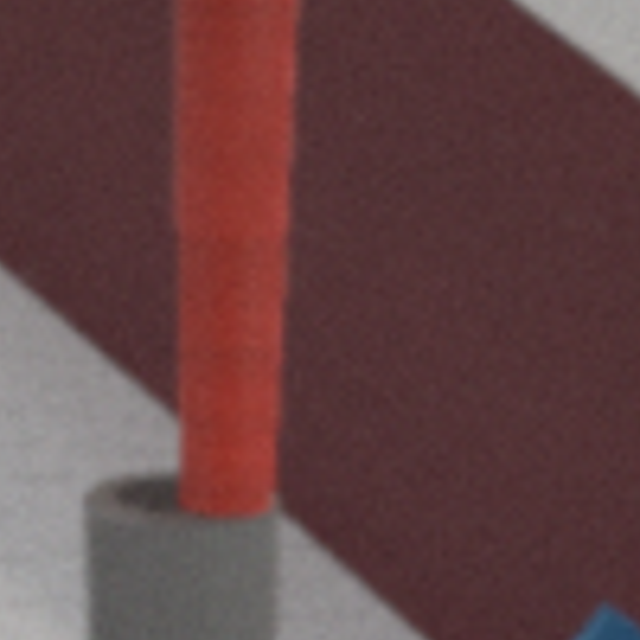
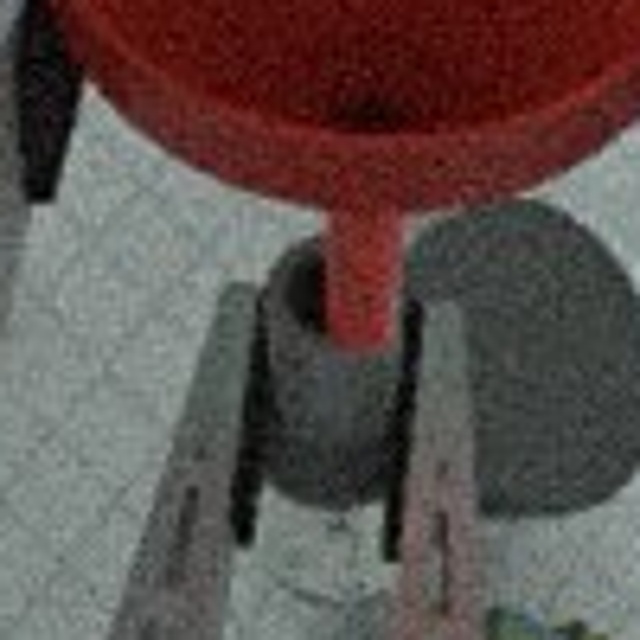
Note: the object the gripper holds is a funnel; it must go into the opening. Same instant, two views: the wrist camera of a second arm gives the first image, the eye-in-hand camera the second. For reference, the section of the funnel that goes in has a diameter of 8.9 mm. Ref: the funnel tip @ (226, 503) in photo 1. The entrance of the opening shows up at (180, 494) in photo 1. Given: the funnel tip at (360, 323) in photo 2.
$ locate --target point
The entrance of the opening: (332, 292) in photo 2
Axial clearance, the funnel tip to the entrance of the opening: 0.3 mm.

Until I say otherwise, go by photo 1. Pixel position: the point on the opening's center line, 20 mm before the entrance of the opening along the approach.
(178, 241)
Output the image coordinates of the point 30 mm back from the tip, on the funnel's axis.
(234, 110)
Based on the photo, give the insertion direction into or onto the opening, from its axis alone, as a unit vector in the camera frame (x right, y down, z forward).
[0.01, 0.92, 0.40]
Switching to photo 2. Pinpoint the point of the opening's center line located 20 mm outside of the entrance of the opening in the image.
(328, 209)
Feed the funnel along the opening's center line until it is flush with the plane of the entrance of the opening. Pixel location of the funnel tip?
(360, 325)
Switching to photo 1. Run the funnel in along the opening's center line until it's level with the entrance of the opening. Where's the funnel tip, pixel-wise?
(226, 507)
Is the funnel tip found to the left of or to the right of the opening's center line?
right
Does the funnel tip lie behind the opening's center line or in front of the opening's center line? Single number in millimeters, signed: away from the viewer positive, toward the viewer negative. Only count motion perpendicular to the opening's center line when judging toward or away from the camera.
-3.6
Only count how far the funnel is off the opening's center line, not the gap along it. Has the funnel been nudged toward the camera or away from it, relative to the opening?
Toward it
